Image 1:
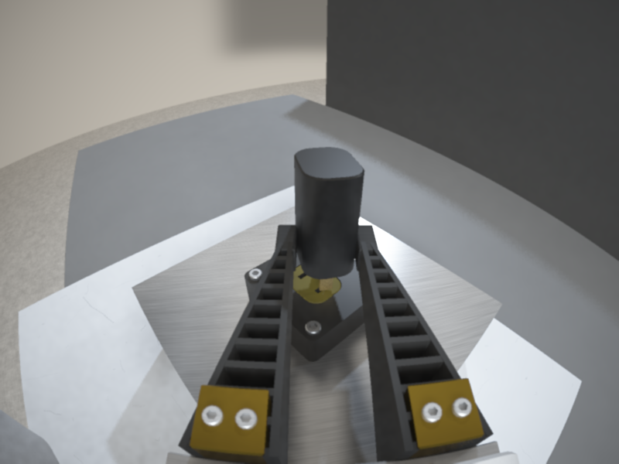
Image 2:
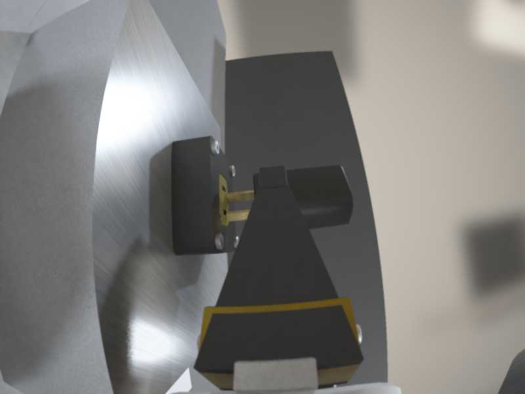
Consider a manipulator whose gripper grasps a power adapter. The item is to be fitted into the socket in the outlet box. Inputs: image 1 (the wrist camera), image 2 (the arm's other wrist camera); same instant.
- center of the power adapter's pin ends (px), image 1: [322, 280]
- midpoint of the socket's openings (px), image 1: [312, 281]
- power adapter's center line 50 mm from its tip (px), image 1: [326, 190]
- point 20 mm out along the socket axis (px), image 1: [313, 251]
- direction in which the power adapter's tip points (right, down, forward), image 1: [-0.01, 0.82, 0.58]
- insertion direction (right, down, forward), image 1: [0.00, 0.79, 0.61]
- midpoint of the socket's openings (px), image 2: [224, 200]
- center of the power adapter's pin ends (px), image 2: [227, 207]
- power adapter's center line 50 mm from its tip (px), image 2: [320, 196]
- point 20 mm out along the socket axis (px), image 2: [262, 196]
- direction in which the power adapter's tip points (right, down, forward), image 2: [-0.99, 0.11, 0.03]
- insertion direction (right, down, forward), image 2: [-0.99, 0.09, 0.07]
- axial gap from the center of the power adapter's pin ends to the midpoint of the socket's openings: 0.5 mm
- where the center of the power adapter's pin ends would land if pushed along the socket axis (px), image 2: [226, 207]
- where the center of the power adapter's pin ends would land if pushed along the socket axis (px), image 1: [322, 281]
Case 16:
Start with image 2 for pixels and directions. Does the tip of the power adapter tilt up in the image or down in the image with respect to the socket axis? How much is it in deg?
down, 1.3°
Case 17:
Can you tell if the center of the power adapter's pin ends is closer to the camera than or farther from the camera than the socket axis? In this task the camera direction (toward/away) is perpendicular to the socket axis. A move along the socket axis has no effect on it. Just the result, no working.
farther
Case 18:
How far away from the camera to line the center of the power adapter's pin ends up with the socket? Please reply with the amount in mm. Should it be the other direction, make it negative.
-3.0
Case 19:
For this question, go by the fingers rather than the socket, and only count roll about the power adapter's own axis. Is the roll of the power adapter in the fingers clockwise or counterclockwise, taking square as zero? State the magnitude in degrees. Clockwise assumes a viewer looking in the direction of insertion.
counterclockwise, 12.3°
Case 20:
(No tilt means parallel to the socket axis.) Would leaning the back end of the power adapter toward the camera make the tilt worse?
No
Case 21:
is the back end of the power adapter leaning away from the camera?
yes
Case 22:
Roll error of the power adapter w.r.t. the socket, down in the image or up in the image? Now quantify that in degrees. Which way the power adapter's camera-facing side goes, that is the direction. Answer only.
up, 29.5°
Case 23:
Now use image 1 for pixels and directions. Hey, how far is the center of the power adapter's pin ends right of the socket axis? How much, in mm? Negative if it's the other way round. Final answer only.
4.8
